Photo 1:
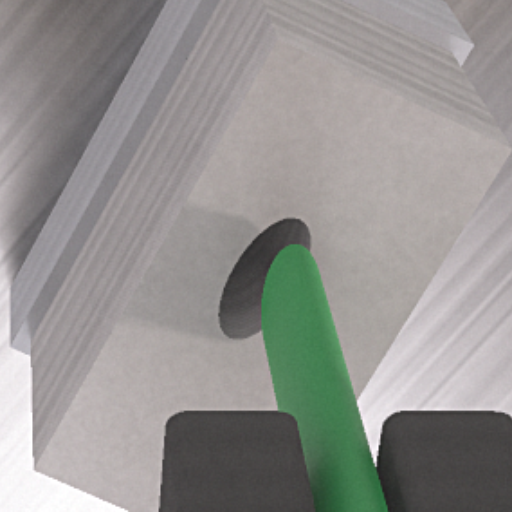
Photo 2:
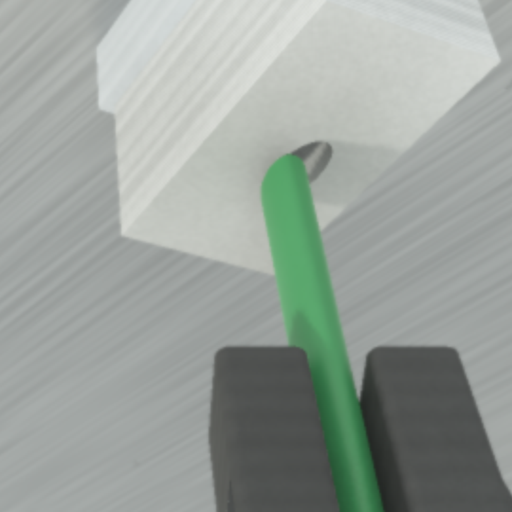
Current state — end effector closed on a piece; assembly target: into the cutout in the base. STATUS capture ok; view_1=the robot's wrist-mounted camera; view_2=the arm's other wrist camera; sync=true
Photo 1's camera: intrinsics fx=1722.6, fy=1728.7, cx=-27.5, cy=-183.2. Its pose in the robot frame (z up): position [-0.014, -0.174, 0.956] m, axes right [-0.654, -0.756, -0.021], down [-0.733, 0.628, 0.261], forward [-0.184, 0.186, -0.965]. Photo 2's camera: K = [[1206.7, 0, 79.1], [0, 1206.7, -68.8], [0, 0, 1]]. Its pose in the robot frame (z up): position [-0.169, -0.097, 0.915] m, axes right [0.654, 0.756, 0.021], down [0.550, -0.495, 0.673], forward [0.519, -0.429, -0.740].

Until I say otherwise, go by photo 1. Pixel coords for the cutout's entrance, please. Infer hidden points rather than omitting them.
(264, 279)
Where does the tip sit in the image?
(291, 305)
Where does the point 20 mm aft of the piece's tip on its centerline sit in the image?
(332, 471)
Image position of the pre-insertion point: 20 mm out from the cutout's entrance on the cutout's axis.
(309, 443)
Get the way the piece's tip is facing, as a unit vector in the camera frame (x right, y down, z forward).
[0.05, -0.24, 0.97]
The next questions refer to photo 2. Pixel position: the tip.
(282, 182)
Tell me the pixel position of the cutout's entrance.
(295, 172)
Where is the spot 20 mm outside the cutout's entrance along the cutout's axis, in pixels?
(330, 355)
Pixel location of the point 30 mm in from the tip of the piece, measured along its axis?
(346, 487)
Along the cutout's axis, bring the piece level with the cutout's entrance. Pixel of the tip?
(279, 166)
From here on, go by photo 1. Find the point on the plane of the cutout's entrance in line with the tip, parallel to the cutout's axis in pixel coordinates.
(287, 291)
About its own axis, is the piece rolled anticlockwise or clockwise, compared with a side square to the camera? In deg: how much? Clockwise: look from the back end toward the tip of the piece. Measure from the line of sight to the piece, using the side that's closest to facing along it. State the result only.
Clockwise, 15°
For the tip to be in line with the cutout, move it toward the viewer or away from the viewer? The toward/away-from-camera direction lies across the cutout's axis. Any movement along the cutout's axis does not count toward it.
Toward
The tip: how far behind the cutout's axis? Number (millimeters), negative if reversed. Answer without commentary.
1
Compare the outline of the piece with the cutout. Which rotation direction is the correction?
Clockwise
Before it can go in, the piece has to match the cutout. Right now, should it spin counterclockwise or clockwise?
clockwise
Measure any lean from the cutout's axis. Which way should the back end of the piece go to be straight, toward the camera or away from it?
Away from the camera, by 2°.
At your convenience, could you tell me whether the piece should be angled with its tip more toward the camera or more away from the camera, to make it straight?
Toward
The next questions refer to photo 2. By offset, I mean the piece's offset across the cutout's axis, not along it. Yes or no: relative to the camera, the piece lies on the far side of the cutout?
No
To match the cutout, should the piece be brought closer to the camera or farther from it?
Farther
